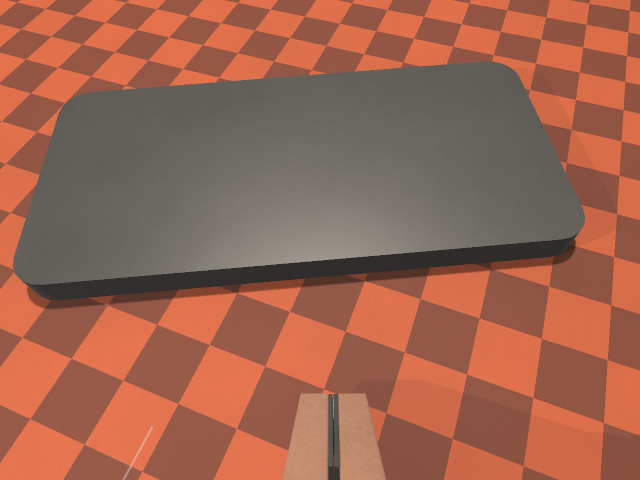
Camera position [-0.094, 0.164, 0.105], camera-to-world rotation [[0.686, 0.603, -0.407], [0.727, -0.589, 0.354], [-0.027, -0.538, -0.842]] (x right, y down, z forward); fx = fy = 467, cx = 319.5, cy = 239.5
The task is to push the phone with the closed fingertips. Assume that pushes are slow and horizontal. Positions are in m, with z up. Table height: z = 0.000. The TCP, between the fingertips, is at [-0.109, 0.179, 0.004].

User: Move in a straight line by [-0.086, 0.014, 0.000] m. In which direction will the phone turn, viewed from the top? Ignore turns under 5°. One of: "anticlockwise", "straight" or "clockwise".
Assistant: clockwise

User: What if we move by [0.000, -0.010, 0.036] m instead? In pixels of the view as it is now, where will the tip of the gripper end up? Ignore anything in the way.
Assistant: [279, 413]

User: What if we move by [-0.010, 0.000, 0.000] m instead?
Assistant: [302, 384]
